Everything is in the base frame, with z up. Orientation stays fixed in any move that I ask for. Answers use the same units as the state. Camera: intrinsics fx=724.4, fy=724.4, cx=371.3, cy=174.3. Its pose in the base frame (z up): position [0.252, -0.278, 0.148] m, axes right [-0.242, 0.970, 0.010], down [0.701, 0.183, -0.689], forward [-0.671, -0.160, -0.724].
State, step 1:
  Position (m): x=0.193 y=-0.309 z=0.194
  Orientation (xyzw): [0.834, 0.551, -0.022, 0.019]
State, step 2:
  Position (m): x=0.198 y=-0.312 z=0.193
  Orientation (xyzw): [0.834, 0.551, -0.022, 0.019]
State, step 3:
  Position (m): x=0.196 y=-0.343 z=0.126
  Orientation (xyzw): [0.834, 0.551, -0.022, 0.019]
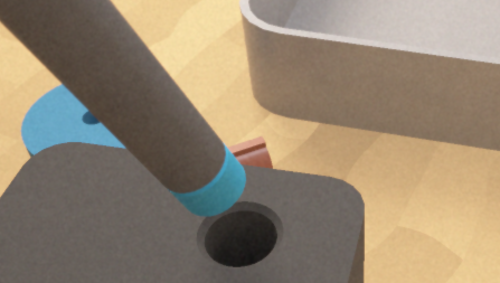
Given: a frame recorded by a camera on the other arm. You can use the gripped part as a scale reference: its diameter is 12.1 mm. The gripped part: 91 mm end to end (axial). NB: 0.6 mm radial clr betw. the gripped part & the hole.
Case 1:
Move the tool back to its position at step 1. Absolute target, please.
x=0.193 y=-0.309 z=0.194
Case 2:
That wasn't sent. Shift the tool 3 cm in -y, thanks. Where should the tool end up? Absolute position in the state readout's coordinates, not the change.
x=0.196 y=-0.373 z=0.126
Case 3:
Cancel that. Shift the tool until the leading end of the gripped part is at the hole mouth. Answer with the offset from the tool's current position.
x=0.002 y=0.004 z=-0.009
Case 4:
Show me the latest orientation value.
[0.834, 0.551, -0.022, 0.019]
